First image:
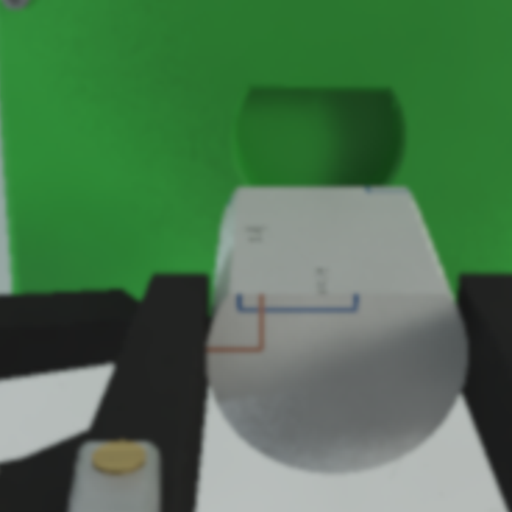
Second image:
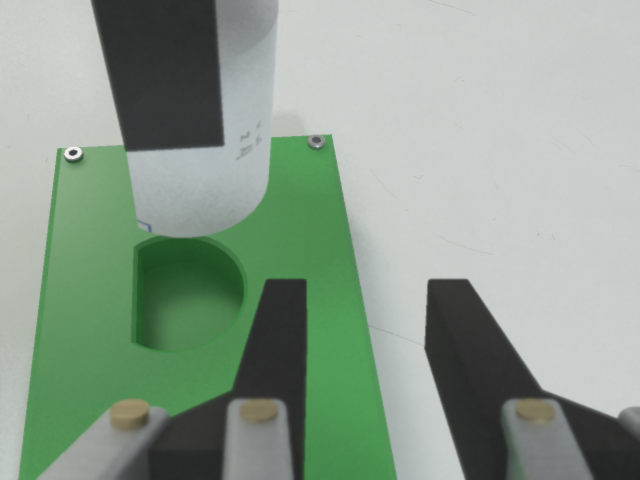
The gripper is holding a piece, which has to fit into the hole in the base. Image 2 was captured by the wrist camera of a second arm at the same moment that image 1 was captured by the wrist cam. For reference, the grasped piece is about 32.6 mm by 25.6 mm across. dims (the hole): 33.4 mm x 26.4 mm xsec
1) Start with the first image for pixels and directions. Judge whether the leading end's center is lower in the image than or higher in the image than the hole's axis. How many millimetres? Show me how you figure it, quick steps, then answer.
Leading end at (321, 242), hole at (317, 139)
Gap along the axis ≈ 44.0 mm
Pushed straight in, it lands at (309, 169)
Its miss has a component of 30.5 px down in the image
Scale that way ≈ 4.86 px/mm
Offset = 30.5 / 4.86 = 6.3 mm
Answer: 6.3 mm lower
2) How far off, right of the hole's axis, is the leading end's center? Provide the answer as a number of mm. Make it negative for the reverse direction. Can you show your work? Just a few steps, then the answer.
Leading end at (321, 242), hole at (317, 139)
Gap along the axis ≈ 44.0 mm
Pushed straight in, it lands at (309, 169)
Its miss has a component of 8.3 px left
Scale that way ≈ 4.99 px/mm
Offset = 8.3 / 4.99 = 1.7 mm
Answer: -1.7
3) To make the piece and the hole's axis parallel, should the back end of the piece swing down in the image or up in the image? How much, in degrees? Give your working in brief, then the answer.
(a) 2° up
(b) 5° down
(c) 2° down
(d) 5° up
Leading end at (321, 242)
30 mm back along its center line: (332, 325)
If it were straight, that would be at (333, 317)
The difference has a component of 8.1 px down in the image
At about 6.92 px/mm, that's 8.1 / 6.92 = 1.2 mm
Its back end leans asin(1.2 / 30) = 2° that way, so its leading end points up in the image
Answer: a
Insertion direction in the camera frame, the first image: [0.00, -0.30, 0.95]
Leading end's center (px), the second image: (186, 172)
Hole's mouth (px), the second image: (176, 289)
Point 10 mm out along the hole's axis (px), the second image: (172, 266)
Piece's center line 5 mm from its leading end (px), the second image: (185, 155)
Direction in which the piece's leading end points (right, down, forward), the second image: [-0.09, 0.61, 0.79]
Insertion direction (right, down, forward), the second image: [-0.05, 0.61, 0.79]
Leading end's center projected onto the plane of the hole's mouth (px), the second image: (202, 292)
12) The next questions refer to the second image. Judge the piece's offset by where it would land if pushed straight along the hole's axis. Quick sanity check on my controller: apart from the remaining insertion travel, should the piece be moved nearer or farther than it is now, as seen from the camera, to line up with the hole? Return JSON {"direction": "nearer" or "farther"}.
{"direction": "farther"}
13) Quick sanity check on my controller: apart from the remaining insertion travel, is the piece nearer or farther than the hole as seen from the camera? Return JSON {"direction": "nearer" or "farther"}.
{"direction": "nearer"}
